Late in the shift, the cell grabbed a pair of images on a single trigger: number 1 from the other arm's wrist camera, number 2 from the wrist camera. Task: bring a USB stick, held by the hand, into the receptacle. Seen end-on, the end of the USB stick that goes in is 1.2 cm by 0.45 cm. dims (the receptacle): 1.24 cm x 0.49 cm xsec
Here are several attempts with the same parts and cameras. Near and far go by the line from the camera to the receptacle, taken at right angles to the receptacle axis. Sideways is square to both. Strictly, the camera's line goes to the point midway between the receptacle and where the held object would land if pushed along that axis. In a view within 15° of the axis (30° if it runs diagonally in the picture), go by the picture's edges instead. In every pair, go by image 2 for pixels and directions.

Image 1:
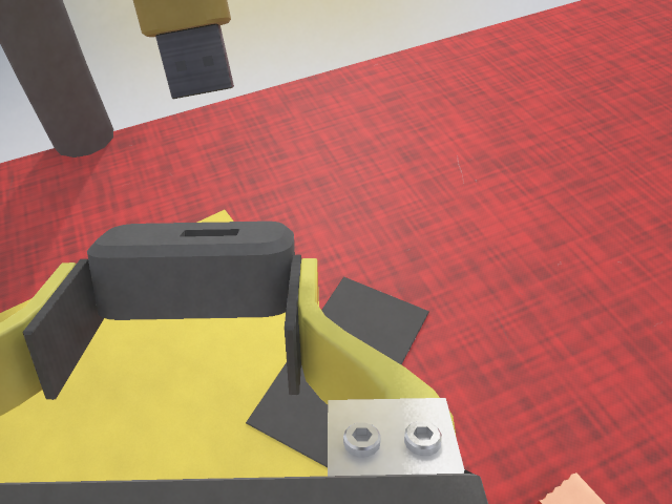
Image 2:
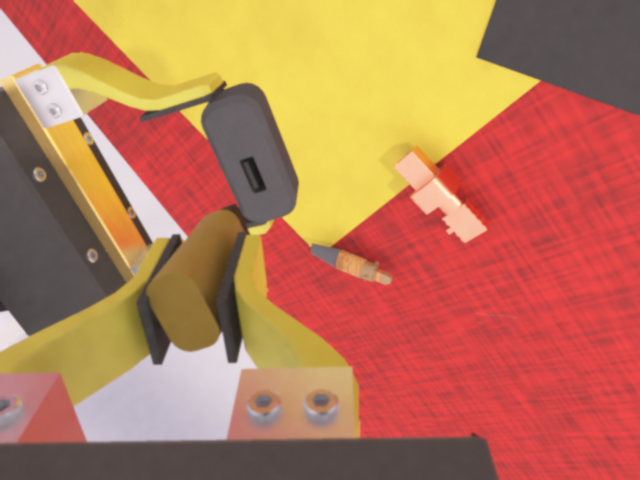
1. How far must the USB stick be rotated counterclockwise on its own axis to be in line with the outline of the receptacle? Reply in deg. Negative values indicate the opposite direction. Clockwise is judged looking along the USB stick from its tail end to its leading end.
-3

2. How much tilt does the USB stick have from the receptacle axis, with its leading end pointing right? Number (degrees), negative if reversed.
5
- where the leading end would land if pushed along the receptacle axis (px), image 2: (251, 181)
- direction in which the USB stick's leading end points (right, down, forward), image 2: [0.07, -0.37, 0.93]

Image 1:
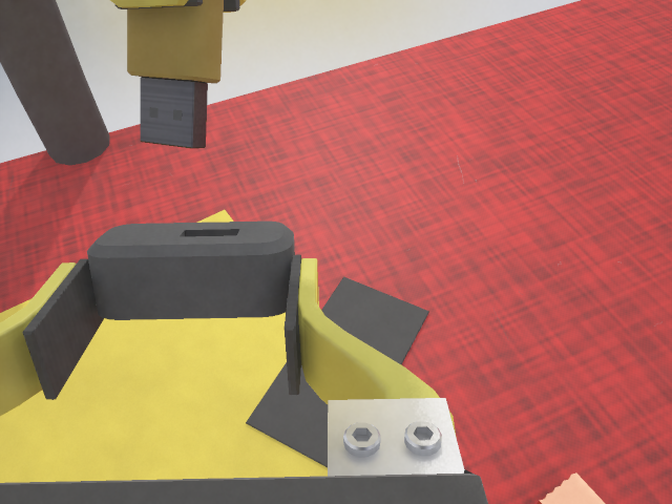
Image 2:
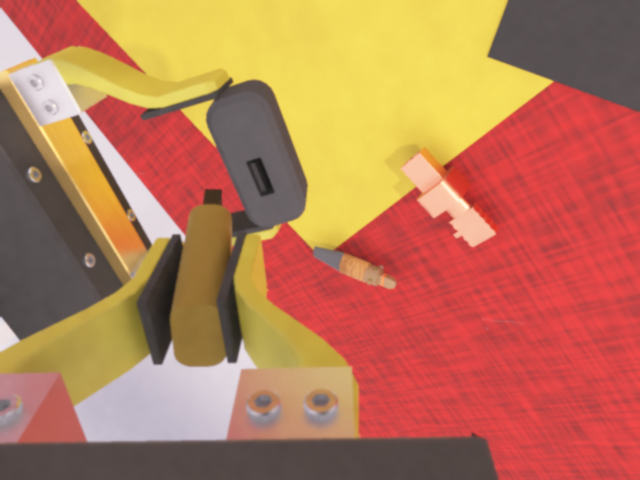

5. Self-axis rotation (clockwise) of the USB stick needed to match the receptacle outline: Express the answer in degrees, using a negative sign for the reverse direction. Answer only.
-23

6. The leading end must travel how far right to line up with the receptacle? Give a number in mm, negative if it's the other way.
9.5

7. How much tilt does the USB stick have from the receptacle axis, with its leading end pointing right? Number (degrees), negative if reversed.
-8
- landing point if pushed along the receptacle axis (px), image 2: (227, 177)
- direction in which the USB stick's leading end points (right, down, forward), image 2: [-0.10, -0.56, 0.82]

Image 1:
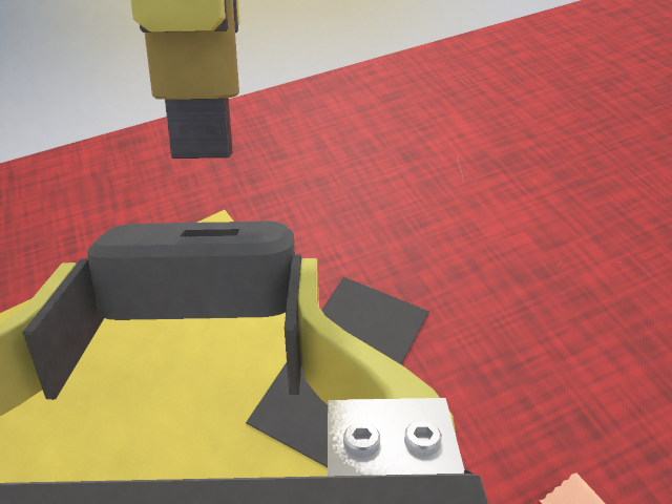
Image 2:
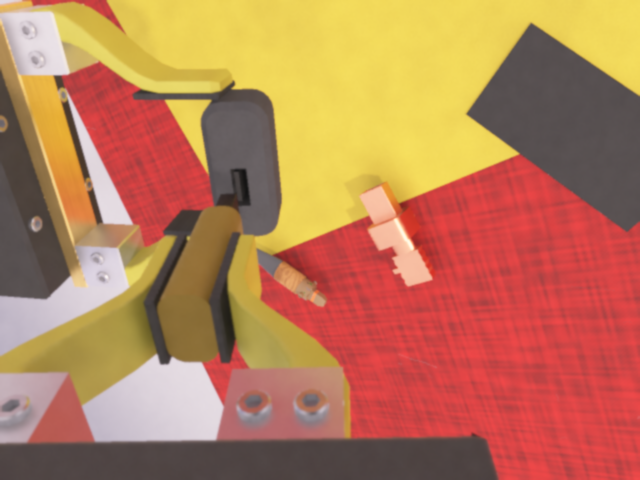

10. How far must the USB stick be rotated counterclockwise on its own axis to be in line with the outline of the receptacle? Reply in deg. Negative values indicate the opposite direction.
0

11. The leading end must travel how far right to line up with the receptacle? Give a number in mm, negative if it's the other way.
0.0

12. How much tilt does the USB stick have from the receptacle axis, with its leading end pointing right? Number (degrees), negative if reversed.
0
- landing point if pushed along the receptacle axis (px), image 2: (240, 187)
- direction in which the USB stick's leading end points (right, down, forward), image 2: [0.02, -0.50, 0.87]
